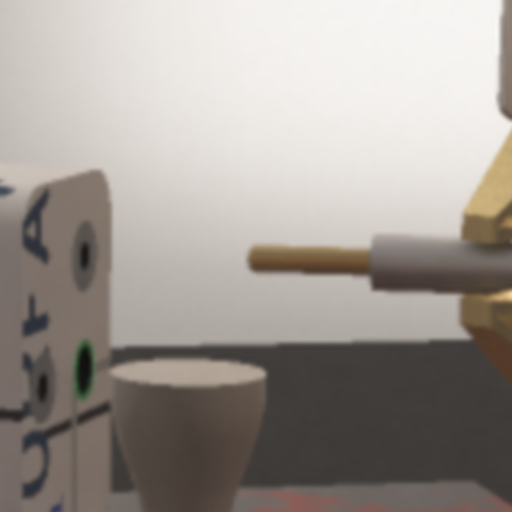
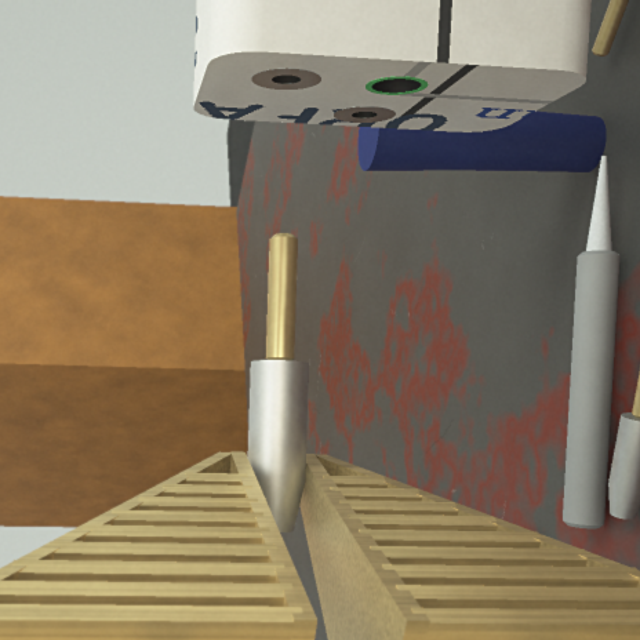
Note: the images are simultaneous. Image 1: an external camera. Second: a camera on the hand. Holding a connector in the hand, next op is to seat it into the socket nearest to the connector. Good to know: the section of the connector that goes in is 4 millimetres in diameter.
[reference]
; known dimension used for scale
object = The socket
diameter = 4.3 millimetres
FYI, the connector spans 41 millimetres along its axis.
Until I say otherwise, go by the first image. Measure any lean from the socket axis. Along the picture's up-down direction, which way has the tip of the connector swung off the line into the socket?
Downward
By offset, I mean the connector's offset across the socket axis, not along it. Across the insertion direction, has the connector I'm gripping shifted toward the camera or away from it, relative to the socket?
It has shifted away from the camera.
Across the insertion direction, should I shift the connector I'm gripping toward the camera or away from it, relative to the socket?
I should shift it toward the camera.
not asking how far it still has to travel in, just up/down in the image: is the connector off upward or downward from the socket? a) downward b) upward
b
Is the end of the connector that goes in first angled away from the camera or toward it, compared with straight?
toward
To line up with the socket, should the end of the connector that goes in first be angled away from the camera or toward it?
away
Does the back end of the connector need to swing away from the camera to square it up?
No
